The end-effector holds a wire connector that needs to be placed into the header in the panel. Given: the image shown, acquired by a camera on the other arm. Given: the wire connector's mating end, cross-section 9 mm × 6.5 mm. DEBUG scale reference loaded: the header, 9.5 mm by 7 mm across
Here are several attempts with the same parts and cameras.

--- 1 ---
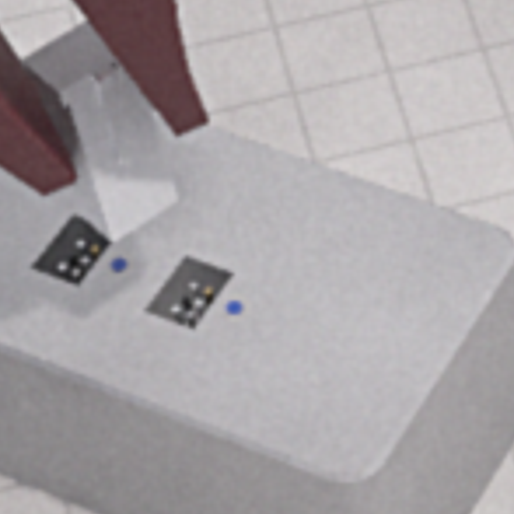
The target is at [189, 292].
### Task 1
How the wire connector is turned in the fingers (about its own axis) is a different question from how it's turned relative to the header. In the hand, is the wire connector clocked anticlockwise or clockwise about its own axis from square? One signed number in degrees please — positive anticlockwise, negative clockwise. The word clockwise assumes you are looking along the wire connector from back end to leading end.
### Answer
+24

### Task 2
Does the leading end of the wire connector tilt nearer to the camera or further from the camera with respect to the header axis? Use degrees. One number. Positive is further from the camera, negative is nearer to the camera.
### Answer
-2
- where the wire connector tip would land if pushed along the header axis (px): [160, 308]
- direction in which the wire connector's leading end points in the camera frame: [0.03, 0.60, 0.80]

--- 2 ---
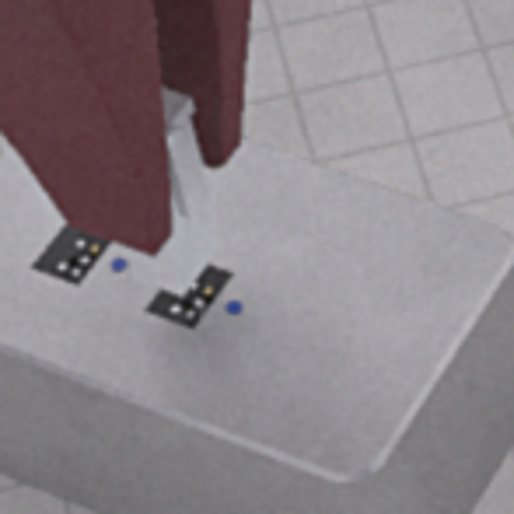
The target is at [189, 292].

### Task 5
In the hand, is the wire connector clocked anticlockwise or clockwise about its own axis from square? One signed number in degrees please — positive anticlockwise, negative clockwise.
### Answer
0

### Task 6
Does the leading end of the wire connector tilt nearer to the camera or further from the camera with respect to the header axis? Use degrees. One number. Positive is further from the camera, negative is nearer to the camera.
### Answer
0
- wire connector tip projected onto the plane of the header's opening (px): [189, 292]
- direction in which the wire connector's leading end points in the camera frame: [0.03, 0.57, 0.82]

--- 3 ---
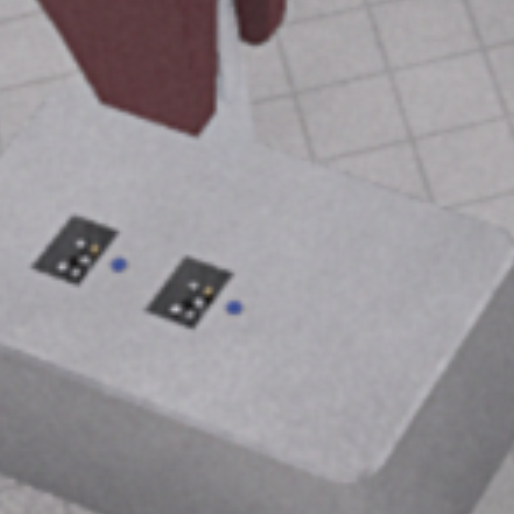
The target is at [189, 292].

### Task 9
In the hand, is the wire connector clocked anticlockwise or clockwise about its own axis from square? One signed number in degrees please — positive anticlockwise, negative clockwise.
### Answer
+1

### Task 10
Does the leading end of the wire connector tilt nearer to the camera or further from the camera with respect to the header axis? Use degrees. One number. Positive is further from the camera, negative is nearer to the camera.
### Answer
-3
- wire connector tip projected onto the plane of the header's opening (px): [252, 316]
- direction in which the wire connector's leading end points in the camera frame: [-0.01, 0.63, 0.78]
